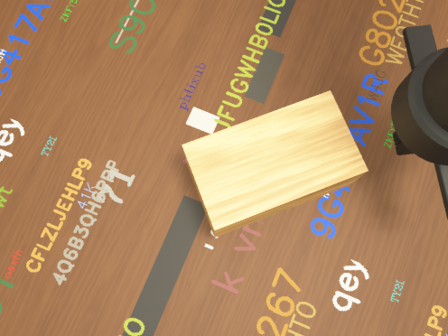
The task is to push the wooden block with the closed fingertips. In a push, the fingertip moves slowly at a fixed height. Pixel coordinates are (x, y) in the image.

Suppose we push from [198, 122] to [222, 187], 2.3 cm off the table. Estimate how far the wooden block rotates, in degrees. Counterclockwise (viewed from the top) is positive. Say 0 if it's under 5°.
34
